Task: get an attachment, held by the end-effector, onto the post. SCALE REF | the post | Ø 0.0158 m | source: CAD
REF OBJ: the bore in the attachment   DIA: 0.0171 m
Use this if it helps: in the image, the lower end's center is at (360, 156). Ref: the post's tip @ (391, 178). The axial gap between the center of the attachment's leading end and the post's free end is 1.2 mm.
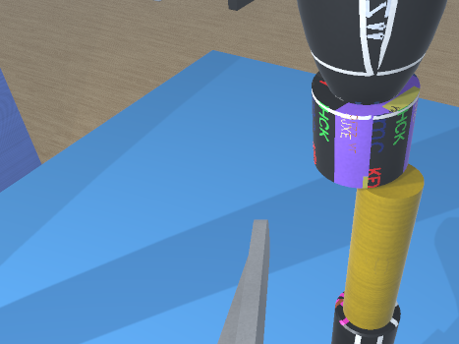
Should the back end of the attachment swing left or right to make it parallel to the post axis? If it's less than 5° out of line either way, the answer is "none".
none
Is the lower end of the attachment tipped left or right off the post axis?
Right
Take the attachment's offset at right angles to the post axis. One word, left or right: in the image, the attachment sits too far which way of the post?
left
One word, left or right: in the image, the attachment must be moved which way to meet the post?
right
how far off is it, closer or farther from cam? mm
farther, 6 mm
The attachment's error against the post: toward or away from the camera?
Away
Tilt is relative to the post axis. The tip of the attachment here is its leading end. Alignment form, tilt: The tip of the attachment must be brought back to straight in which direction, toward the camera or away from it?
The tip must be brought back 5° toward the camera.
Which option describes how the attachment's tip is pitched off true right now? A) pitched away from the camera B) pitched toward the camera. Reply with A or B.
A
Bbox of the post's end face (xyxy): [358, 159, 424, 198]
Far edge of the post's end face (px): (393, 159)
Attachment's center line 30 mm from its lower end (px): (367, 42)
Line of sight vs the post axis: 54°
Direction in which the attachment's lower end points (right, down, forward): [0.05, 0.66, 0.75]
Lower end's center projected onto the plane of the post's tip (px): (360, 160)
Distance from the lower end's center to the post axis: 10 mm
